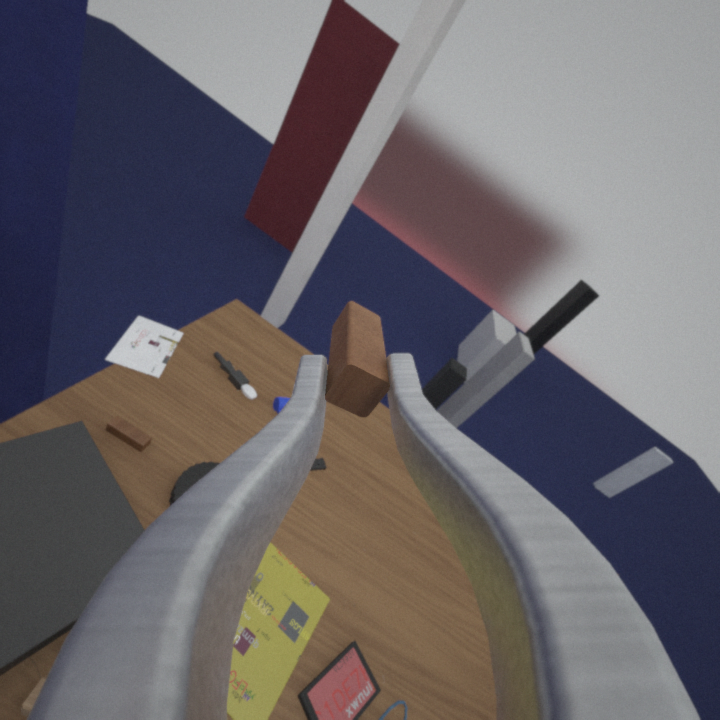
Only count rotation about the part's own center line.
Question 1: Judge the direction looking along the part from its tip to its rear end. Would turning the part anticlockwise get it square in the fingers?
no
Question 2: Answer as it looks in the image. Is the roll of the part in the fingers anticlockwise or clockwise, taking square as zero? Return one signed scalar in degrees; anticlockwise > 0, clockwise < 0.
-32.0
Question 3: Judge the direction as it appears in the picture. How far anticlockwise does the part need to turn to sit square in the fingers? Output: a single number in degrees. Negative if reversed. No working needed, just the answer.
32.0
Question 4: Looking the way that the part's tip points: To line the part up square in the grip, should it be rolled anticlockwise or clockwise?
anticlockwise
